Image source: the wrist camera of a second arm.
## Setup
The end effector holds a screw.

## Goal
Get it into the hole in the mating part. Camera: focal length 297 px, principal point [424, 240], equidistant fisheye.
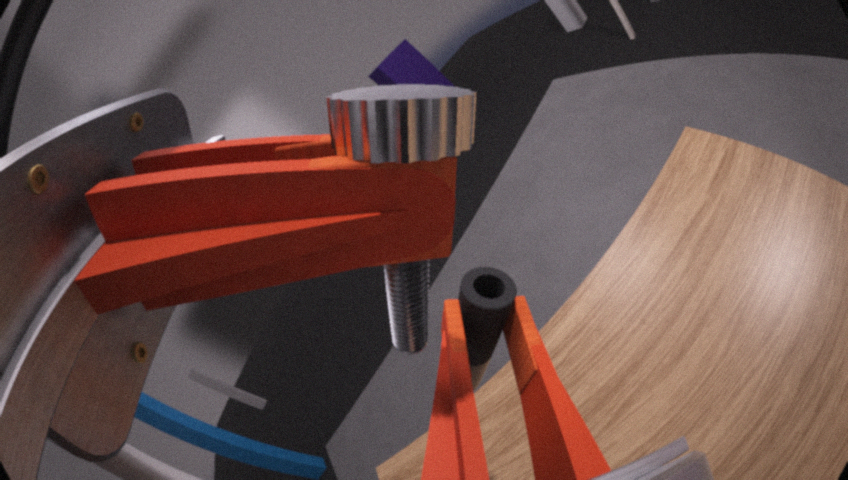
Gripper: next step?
Swing the screw's back end 2.2 deg right and 4.2 deg toward the camera, pivoting on its tip. Shift the screw 21.0 mm right and 26.2 mm away from the camera. Then slide it straight in.
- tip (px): [410, 340]
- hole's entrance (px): [489, 286]
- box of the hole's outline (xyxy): [473, 274, 505, 298]
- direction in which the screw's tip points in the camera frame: [0.00, 0.82, 0.57]
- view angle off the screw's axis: 36.0 deg
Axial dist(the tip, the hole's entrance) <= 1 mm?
yes
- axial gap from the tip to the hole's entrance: 0.5 mm
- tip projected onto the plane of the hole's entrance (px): [410, 341]
